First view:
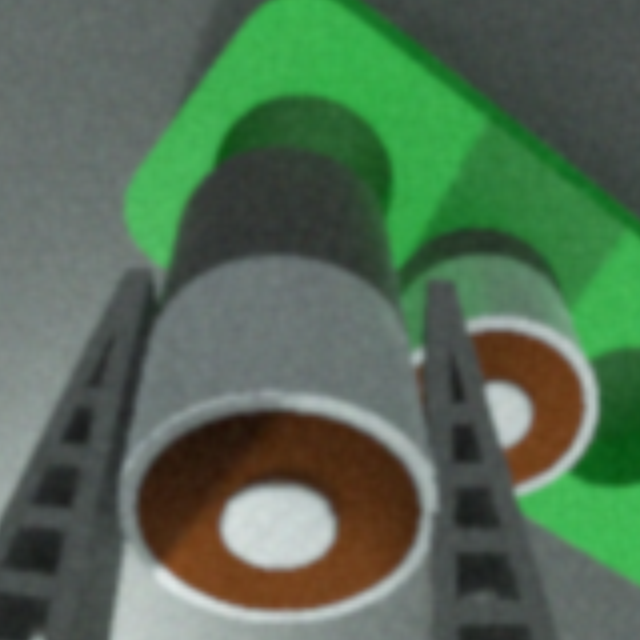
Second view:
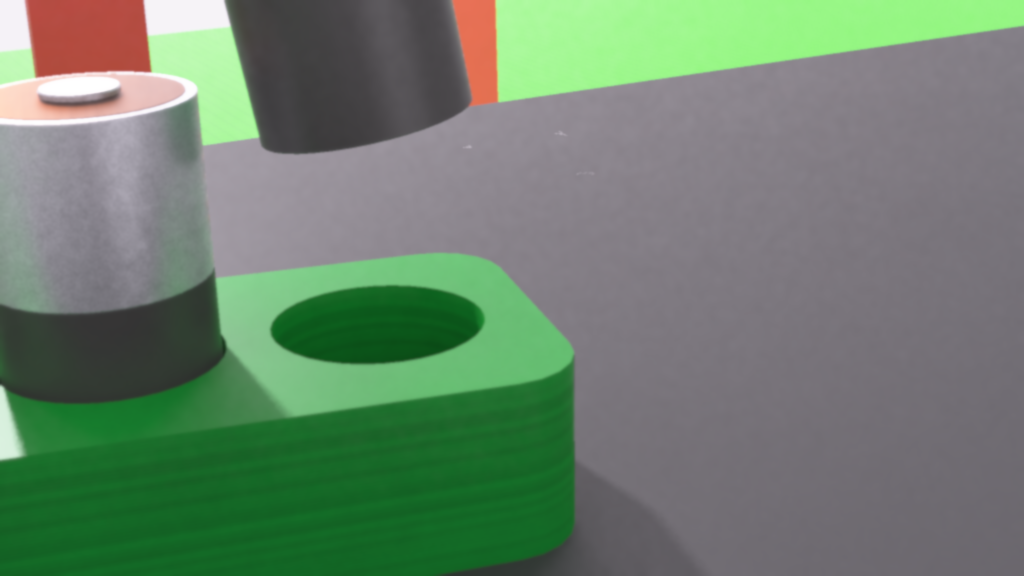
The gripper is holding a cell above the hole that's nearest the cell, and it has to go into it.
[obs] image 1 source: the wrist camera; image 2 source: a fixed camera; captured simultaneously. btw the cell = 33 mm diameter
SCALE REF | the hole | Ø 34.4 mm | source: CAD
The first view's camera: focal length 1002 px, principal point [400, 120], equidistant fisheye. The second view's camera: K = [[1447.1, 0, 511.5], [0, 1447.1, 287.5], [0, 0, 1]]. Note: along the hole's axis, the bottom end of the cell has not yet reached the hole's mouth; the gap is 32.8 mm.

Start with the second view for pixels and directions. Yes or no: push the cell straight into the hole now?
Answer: No. Swing the cell's back end 10 degrees right, pivoting on its tip. Then push it straight in.
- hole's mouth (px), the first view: [302, 184]
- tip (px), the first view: [282, 244]
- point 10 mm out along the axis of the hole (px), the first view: [296, 200]
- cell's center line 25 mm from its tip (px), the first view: [280, 332]
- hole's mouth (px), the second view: [378, 322]
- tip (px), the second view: [367, 122]
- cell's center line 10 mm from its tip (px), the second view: [352, 58]
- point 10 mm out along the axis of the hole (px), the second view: [374, 263]
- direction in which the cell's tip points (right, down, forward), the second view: [0.19, 0.92, 0.33]
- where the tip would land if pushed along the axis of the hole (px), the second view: [378, 321]
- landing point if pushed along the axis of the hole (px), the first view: [301, 184]
